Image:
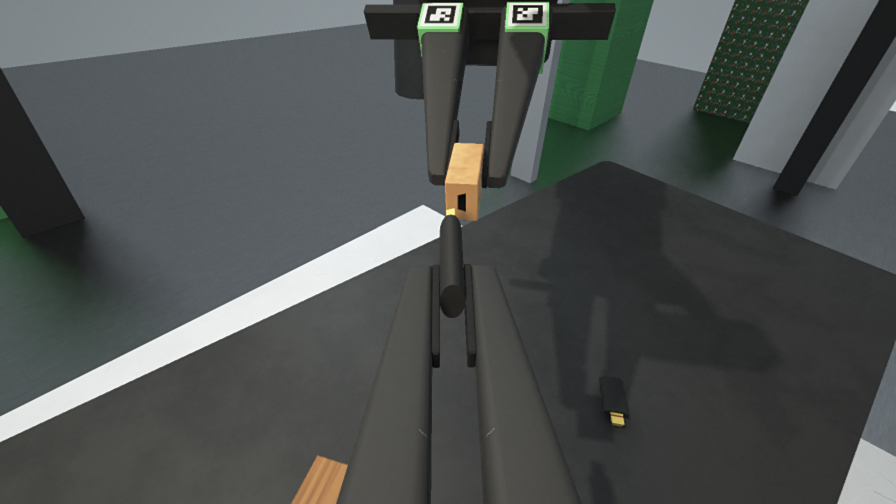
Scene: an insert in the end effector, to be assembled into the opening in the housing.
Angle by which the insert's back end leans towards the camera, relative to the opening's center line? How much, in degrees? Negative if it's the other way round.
-3
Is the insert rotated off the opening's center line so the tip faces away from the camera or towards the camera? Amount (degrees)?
towards, 3°
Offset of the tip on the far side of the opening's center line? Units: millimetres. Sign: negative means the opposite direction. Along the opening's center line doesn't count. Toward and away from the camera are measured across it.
-2
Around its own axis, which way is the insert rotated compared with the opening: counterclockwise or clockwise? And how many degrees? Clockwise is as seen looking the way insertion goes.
clockwise, 2°
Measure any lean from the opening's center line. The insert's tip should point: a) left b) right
b
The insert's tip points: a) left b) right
a
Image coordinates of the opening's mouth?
(461, 202)
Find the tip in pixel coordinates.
(450, 216)
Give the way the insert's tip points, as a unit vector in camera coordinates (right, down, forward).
[-0.02, -0.75, 0.67]
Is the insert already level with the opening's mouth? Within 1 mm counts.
no
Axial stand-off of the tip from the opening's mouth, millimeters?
11 mm
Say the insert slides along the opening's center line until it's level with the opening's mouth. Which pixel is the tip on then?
(454, 194)
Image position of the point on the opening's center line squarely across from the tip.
(457, 224)
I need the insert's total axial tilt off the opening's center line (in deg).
10°
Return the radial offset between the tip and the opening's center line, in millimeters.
4 mm
